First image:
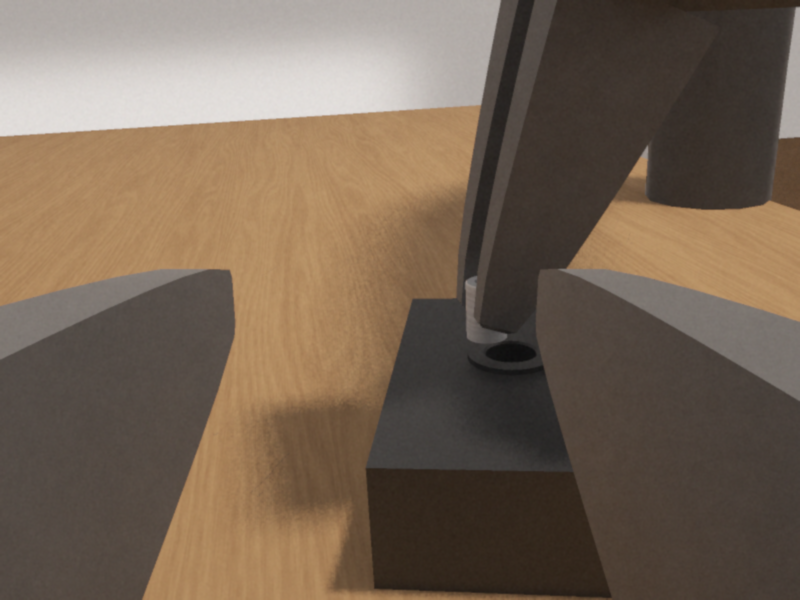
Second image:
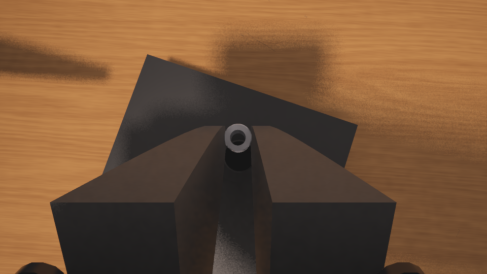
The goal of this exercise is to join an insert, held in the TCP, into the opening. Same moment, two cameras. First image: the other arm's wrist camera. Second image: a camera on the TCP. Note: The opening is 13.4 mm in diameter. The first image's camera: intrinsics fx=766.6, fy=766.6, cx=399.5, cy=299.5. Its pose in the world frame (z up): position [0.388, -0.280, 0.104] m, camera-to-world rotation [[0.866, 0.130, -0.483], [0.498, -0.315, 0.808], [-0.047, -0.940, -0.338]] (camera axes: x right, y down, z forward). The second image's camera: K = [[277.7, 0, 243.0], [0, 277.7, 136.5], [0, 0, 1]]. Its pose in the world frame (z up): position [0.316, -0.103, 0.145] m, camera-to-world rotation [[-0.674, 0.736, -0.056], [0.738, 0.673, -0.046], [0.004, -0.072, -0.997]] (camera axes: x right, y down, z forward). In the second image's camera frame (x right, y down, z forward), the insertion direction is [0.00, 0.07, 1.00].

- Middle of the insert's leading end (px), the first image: (486, 335)
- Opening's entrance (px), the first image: (510, 351)
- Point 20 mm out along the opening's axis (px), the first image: (511, 280)
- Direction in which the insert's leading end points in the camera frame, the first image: [0.05, 0.94, 0.33]
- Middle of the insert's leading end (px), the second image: (238, 140)
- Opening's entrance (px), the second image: (239, 156)
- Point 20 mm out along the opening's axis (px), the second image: (238, 156)
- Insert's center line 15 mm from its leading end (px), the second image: (237, 137)
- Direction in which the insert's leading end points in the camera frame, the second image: [-0.01, 0.07, 1.00]
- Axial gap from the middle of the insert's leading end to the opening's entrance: 0.0056 m
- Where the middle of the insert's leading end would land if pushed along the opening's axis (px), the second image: (238, 140)
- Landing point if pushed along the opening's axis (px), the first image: (487, 355)

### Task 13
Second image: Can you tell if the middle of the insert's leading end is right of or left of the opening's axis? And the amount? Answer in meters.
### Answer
Left, 0.0004 m

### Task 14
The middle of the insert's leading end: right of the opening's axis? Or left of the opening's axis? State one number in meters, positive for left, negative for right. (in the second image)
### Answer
0.0004

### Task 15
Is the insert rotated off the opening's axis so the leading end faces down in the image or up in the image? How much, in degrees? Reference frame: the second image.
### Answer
Down, 0.2°

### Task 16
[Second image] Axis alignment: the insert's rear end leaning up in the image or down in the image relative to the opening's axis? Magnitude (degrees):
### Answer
Up, 0.2°

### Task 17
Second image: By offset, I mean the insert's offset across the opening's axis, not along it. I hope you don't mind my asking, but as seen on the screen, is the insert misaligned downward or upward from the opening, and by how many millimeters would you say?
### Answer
Upward, 6.8 mm

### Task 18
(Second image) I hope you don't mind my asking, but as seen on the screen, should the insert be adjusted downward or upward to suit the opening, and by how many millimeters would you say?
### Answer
Downward, 6.8 mm
